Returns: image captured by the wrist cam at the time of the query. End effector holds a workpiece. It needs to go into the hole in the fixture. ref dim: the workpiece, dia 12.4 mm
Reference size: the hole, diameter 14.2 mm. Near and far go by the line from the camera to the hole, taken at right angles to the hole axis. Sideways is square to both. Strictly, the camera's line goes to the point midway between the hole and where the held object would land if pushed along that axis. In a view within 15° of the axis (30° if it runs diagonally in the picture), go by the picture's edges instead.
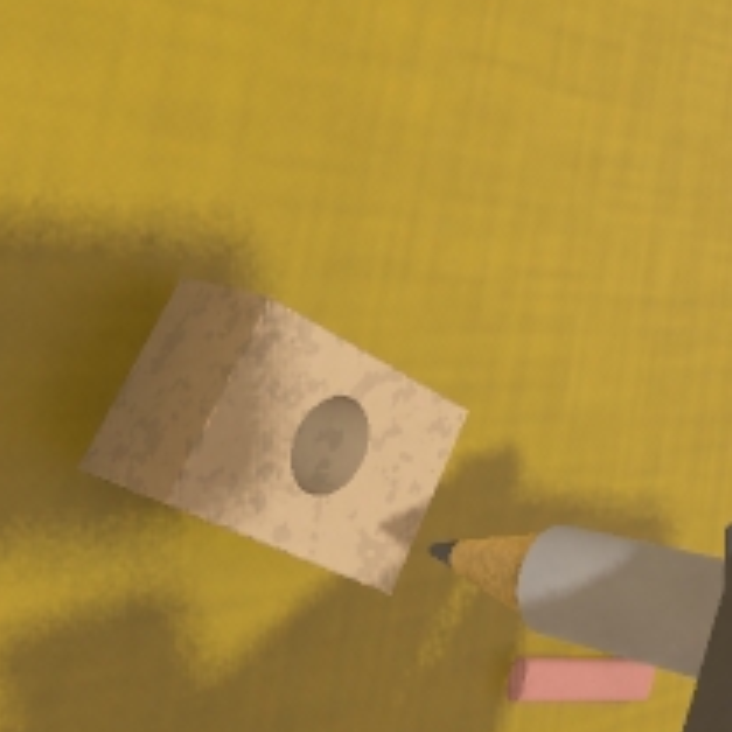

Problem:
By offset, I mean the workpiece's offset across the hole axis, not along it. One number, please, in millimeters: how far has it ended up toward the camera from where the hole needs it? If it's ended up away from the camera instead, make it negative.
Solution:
+2.4 mm
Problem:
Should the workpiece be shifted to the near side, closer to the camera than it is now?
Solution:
No
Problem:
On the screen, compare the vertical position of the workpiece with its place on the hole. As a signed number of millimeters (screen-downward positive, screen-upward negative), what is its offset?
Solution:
+8.3 mm
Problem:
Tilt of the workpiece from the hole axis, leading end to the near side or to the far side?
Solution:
far side
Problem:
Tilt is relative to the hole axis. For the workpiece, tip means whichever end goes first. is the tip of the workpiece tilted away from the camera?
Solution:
yes
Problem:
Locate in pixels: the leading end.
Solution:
(431, 549)
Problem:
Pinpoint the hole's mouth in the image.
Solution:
(331, 445)
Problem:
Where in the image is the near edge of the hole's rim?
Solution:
(296, 432)
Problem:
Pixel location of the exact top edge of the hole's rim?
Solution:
(350, 397)
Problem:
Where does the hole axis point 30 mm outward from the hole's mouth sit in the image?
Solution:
(476, 491)
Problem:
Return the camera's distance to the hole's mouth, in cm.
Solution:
22.3 cm
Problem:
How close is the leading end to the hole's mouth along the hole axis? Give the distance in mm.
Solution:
28.3 mm
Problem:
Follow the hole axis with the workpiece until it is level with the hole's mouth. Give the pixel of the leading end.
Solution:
(295, 499)
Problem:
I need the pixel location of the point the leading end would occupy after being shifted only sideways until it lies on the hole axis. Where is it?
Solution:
(467, 488)
